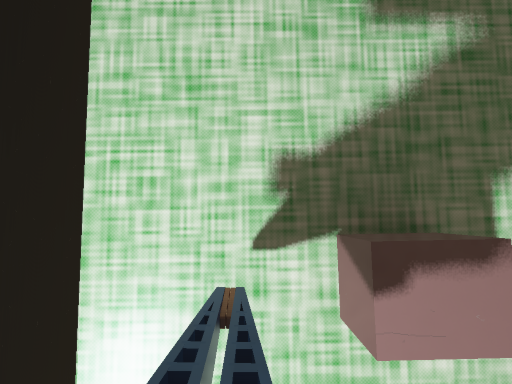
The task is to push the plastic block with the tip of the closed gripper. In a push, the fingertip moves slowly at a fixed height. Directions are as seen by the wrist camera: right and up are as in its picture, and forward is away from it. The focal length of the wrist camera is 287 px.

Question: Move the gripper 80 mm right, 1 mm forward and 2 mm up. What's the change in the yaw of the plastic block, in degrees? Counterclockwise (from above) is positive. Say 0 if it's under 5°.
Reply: 0

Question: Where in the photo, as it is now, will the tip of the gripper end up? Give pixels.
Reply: [408, 287]

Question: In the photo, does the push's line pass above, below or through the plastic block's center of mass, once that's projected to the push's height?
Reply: Through it

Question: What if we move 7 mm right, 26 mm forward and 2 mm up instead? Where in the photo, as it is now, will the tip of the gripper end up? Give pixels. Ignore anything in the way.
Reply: [248, 272]

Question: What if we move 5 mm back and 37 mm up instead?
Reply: [229, 210]

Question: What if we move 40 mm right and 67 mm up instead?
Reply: [319, 141]

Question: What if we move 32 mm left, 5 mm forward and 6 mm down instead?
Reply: [162, 300]
